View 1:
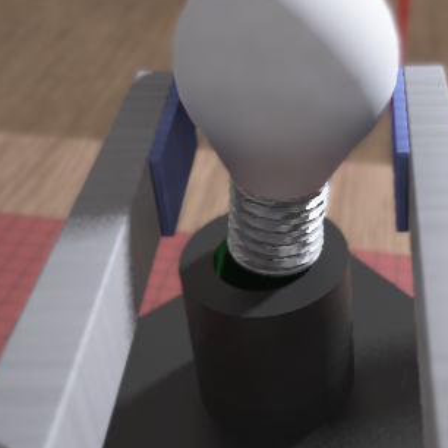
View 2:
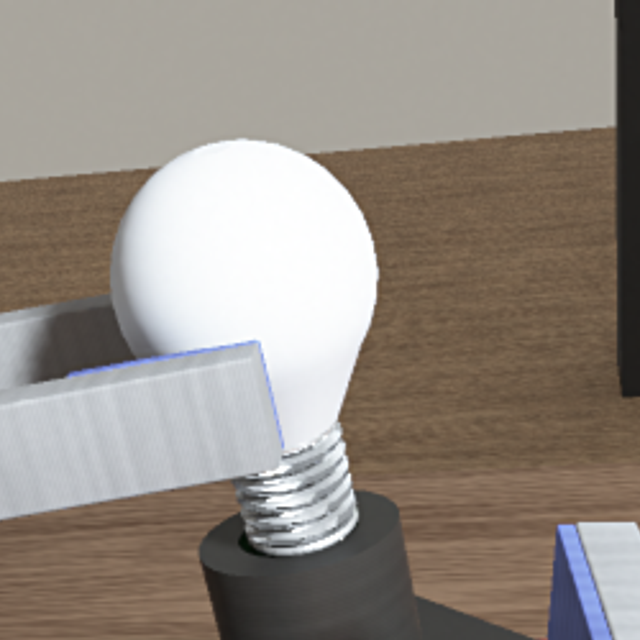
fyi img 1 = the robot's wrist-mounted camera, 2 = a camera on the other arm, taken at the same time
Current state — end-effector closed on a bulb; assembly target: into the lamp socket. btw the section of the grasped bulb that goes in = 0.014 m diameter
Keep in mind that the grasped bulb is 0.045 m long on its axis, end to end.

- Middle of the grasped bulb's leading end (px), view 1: [275, 246]
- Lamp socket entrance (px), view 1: [264, 255]
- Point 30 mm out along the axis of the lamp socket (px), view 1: [244, 75]
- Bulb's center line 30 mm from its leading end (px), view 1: [286, 65]
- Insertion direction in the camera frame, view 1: [0.02, 0.84, 0.54]
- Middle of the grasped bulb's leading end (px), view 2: [303, 527]
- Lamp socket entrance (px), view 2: [298, 530]
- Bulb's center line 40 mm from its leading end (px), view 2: [224, 198]
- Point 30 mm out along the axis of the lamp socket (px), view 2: [244, 285]
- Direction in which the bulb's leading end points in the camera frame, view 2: [0.20, 0.82, 0.54]
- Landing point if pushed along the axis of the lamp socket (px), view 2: [304, 534]
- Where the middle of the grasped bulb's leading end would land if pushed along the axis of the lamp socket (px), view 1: [275, 251]
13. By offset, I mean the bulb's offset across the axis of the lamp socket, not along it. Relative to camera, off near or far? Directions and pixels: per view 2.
Near
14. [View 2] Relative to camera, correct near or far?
Far
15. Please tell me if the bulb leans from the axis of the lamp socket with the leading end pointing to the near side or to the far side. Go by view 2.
Far side
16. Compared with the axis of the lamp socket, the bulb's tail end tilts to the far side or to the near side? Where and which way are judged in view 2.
Near side
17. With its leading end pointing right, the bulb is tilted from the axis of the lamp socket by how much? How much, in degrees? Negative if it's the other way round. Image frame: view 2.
1
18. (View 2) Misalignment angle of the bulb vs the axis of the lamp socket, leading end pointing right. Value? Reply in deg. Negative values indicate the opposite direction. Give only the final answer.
1
